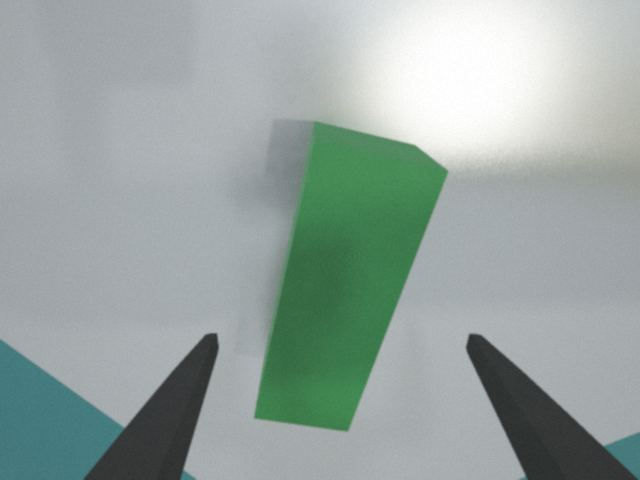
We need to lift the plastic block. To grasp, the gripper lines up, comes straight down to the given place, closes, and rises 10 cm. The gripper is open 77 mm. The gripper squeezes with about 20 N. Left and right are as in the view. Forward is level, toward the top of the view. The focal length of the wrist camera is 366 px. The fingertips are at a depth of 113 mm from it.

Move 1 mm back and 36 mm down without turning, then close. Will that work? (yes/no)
yes

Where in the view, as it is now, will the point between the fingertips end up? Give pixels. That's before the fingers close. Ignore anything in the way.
[335, 279]

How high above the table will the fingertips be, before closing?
17 mm

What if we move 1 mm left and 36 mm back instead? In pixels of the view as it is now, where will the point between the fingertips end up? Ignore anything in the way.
[338, 420]

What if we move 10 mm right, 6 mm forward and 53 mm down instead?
[358, 246]

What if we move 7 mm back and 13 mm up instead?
[346, 391]

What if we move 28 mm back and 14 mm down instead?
[338, 373]

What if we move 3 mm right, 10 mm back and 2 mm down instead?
[351, 361]
